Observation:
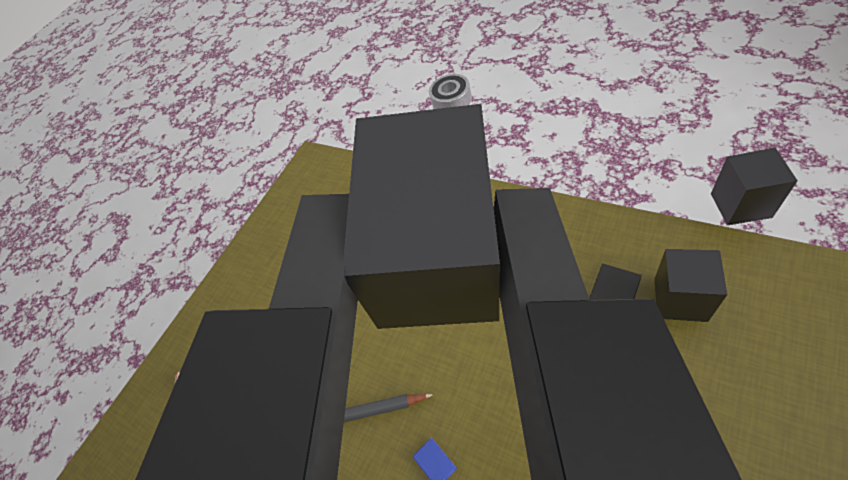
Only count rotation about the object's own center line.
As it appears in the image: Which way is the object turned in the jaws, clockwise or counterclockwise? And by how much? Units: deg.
Counterclockwise, 7°

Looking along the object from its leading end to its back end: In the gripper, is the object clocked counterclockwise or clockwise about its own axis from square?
Clockwise

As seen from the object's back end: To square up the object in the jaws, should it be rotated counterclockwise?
No

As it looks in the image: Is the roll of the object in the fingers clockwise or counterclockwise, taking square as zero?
Counterclockwise
